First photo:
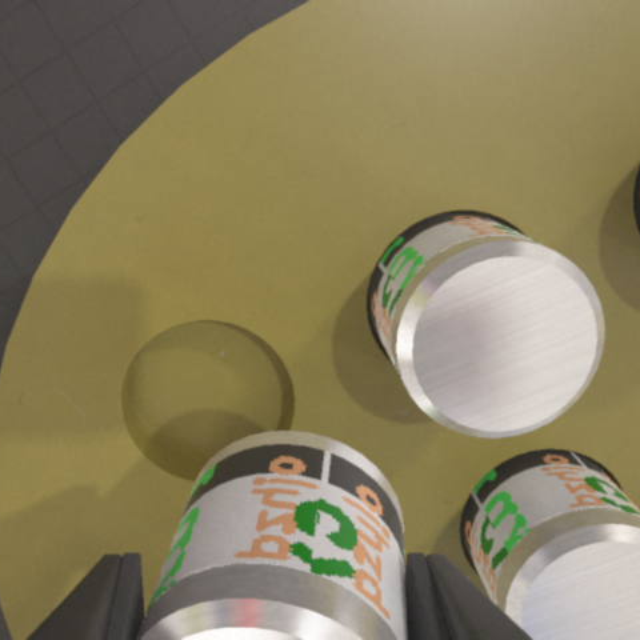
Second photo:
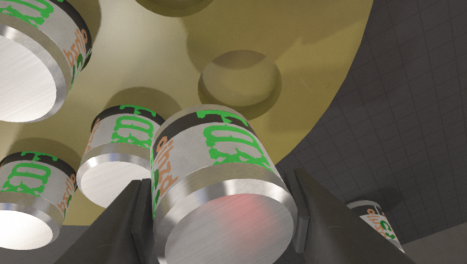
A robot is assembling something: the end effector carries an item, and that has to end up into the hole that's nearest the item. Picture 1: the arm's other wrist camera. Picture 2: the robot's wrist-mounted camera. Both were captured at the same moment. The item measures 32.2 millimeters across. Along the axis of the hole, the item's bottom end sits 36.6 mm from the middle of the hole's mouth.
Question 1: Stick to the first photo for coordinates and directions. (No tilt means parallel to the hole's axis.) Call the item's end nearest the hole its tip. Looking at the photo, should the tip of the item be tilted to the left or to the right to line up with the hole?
To the left.
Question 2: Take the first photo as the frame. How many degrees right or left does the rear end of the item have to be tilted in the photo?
8.2° right.
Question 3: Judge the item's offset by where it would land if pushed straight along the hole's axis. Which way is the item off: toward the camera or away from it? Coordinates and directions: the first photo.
Away from the camera, 2.8 mm.
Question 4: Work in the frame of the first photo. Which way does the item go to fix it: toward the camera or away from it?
Toward the camera, 2.8 mm.
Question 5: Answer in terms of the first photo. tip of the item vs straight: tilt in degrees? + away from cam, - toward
-8.8°
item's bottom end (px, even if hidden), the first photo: (295, 513)
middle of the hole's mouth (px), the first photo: (207, 403)
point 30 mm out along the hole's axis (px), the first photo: (196, 473)
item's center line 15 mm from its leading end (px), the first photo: (283, 583)
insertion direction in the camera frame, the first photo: [0.02, -0.27, 0.96]
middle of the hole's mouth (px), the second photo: (240, 88)
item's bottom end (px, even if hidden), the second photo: (203, 148)
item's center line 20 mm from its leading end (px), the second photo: (216, 191)
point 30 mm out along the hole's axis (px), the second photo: (250, 138)
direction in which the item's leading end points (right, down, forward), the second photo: [-0.24, -0.51, 0.82]
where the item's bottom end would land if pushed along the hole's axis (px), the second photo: (201, 84)
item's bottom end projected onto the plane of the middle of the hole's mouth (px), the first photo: (286, 419)
